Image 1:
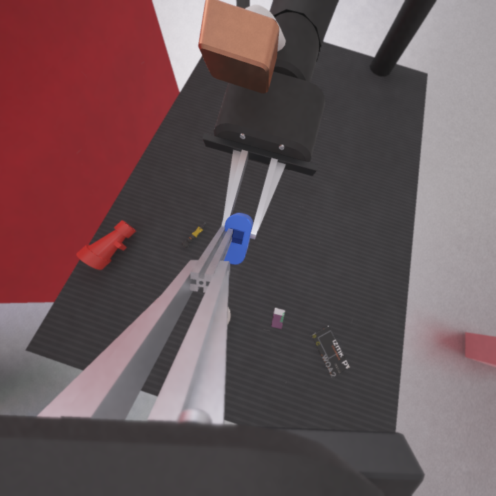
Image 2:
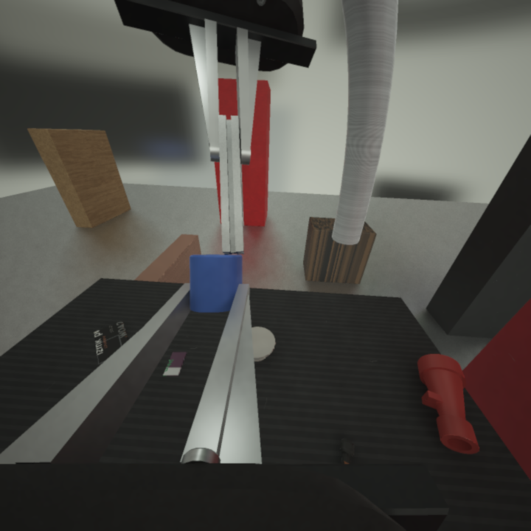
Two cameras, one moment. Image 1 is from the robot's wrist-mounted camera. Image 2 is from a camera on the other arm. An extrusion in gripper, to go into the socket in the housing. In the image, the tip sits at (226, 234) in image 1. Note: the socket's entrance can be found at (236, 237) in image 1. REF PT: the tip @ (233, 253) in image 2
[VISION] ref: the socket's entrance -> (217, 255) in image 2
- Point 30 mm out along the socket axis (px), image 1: (230, 245)
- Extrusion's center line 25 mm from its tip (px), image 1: (220, 245)
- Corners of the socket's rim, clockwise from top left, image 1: (231, 229), (244, 232), (241, 244), (228, 241)
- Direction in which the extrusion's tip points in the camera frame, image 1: [0.02, -0.37, 0.93]
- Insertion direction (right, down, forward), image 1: [0.04, -0.23, 0.97]
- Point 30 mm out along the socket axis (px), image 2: (217, 194)
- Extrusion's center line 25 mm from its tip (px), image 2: (232, 205)
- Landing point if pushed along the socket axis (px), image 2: (233, 255)
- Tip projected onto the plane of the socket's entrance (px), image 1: (226, 233)

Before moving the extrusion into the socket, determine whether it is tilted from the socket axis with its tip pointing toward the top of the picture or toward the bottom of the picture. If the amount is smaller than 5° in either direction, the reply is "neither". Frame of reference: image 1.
Up

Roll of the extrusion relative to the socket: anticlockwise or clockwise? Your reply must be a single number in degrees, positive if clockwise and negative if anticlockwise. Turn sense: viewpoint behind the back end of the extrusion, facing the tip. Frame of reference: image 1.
-3.5

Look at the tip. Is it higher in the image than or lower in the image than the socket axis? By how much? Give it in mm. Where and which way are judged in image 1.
3 mm higher

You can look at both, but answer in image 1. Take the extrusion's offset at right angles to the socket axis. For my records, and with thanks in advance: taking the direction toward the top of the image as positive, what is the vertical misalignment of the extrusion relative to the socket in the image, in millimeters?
+3 mm

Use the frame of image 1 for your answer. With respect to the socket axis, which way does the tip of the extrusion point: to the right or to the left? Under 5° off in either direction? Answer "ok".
ok

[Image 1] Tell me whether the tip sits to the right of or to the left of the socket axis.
Left
